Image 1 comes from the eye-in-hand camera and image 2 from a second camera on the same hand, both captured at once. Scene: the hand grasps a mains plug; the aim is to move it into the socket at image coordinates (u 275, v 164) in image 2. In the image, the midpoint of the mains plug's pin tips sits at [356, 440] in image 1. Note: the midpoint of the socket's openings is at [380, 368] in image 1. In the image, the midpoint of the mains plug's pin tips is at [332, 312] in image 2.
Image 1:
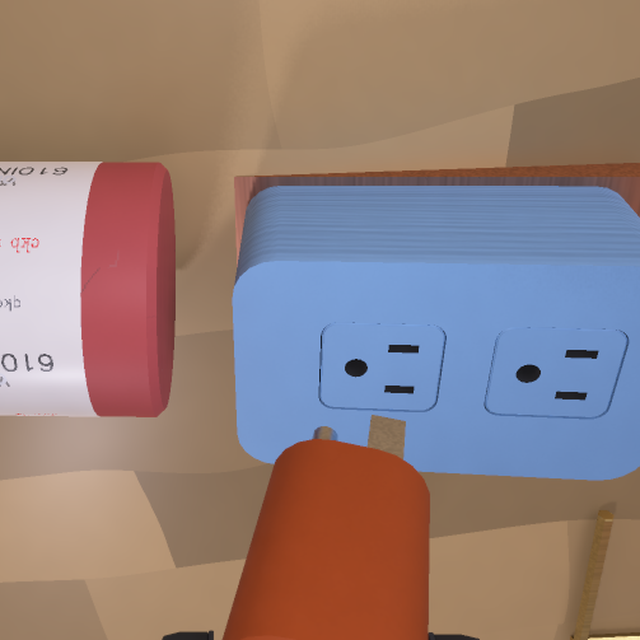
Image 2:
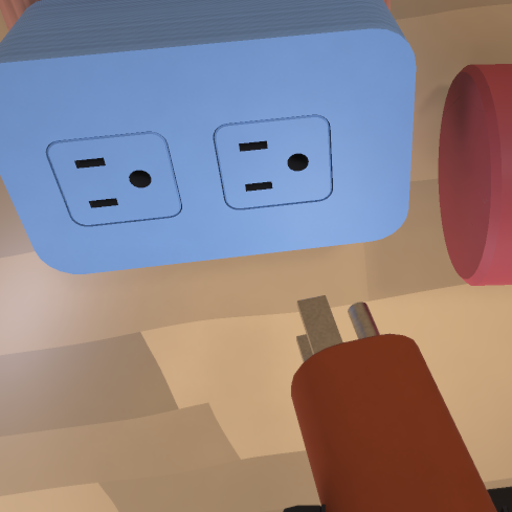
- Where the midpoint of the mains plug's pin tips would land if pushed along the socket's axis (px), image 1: [346, 321]
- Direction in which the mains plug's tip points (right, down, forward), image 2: [-0.27, -0.65, 0.71]
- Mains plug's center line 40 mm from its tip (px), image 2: [397, 488]
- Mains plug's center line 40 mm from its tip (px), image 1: [329, 612]
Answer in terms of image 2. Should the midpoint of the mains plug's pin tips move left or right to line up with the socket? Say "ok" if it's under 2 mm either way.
Left
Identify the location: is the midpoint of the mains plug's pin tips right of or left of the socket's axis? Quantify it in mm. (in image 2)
Right, 8.4 mm
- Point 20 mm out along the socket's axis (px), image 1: [388, 424]
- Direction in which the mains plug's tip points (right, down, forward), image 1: [0.28, -0.41, 0.87]
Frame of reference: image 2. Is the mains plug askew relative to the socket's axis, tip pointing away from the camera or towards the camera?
Towards
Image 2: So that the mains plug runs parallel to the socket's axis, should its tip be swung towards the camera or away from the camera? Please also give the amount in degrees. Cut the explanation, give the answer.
Away, 6°
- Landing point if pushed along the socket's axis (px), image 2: [312, 203]
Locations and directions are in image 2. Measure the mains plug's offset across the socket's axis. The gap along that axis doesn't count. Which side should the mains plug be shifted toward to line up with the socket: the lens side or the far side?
the lens side
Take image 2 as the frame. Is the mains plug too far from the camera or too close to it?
Too far from the camera, by 14.4 mm.
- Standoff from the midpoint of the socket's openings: 40.5 mm
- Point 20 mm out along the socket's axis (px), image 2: [280, 211]
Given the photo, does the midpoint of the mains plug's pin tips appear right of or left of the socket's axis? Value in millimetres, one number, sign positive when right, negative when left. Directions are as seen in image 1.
-6.8
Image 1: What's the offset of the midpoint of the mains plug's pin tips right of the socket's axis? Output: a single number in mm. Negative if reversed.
-6.8
